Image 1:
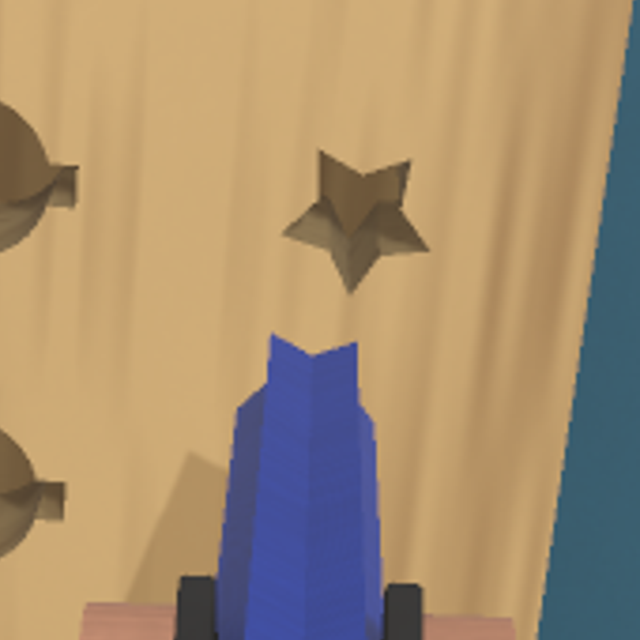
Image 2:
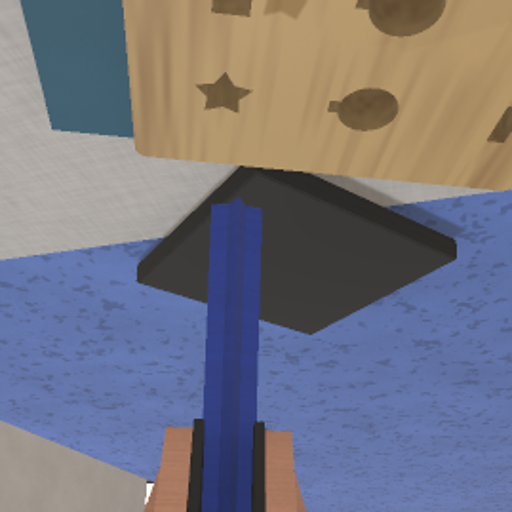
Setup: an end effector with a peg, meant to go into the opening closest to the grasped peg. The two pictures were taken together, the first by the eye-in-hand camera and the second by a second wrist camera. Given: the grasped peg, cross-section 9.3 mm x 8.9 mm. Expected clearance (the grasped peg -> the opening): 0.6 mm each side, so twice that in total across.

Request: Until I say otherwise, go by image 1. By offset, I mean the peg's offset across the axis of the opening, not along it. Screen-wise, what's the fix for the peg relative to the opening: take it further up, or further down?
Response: Take it further up on the screen.
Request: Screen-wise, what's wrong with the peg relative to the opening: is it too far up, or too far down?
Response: It's too far down on the screen.
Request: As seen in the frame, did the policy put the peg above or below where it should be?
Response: Below
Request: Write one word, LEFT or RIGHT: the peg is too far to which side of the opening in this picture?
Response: LEFT
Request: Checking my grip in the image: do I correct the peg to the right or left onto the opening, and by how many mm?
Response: Right, 4 mm
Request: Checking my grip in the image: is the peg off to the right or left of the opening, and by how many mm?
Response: Left, 4 mm
